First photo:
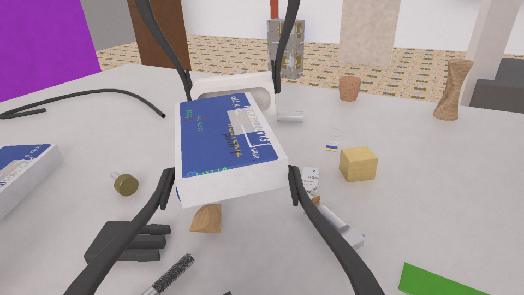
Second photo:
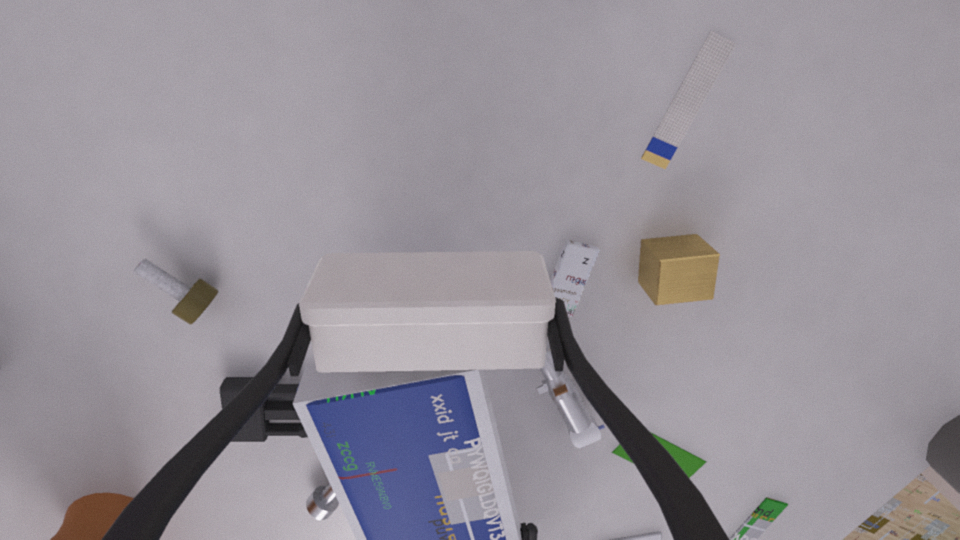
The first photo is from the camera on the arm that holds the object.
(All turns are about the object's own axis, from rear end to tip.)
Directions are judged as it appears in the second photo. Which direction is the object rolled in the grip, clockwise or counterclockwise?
clockwise

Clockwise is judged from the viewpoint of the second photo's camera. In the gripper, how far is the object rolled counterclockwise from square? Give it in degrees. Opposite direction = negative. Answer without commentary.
-5

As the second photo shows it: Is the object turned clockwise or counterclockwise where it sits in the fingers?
clockwise

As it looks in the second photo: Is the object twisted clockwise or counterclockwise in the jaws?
clockwise
